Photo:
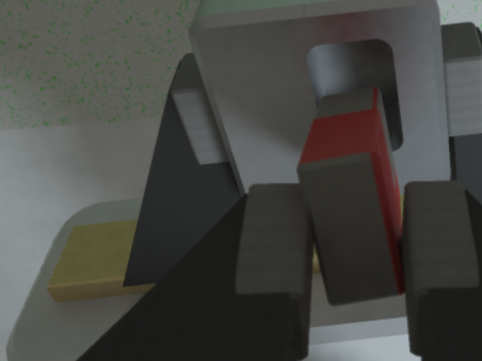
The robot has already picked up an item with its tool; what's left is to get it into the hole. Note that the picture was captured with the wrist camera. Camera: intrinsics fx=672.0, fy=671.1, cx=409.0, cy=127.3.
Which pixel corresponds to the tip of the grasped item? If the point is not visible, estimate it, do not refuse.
[361, 146]
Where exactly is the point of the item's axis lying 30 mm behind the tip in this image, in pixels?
[353, 223]
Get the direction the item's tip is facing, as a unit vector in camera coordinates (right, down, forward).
[-0.04, -0.30, 0.95]
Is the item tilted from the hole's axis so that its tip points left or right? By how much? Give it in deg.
right, 2 deg
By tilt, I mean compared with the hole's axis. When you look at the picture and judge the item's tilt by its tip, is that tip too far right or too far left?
The tip is too far right.
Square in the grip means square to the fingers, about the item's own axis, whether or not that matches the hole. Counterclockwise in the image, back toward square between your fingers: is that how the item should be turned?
No
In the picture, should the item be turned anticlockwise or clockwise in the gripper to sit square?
clockwise
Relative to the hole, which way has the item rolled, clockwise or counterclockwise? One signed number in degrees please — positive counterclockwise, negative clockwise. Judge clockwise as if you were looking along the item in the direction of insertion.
4
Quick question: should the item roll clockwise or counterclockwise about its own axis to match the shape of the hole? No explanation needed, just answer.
clockwise
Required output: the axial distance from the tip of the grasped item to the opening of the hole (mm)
6 mm
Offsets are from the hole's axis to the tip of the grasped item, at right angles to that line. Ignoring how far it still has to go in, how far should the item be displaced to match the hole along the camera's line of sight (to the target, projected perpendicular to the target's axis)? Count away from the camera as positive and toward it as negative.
-5 mm
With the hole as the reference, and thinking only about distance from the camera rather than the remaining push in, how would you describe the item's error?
Further from the camera than the target
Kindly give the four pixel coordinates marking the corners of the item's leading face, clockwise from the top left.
[324, 99], [376, 90], [395, 191], [346, 200]
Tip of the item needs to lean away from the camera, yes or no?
No
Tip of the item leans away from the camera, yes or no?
Yes
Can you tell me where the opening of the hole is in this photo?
[357, 102]
